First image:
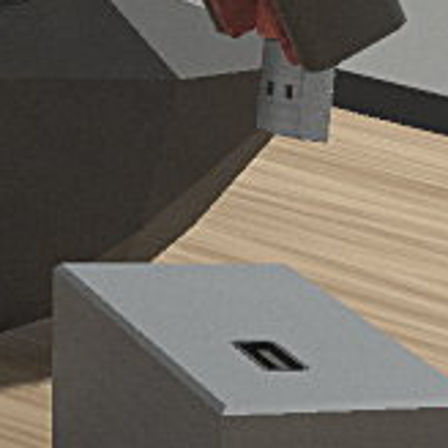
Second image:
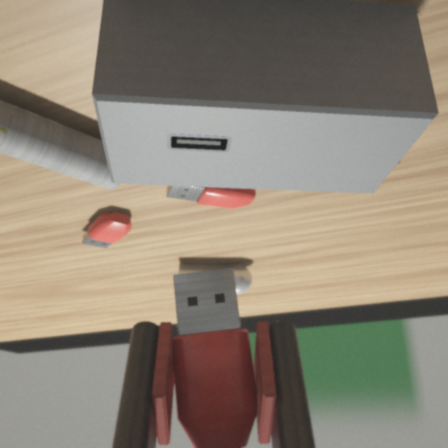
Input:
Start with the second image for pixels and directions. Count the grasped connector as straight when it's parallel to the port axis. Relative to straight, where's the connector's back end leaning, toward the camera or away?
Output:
It's leaning away from the camera.
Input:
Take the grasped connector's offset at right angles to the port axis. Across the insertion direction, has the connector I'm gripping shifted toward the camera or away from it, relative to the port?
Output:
It has shifted away from the camera.
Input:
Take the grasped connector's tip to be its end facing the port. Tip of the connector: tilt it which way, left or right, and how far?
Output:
7° to the right
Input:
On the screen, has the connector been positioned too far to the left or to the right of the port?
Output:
It has been positioned too far to the right.
